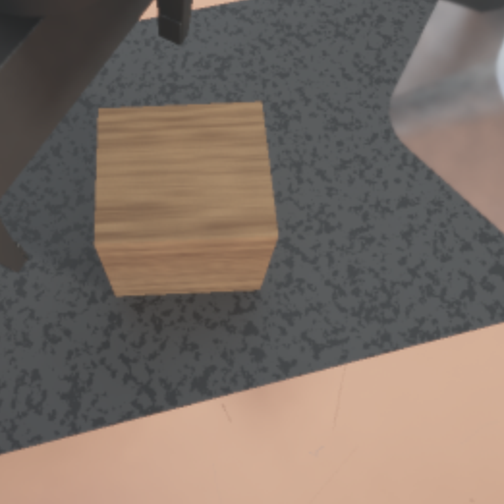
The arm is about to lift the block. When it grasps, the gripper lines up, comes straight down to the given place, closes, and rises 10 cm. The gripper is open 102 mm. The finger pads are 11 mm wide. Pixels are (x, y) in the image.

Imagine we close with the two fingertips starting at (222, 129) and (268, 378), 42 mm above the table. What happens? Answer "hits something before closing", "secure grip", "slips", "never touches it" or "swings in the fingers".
secure grip
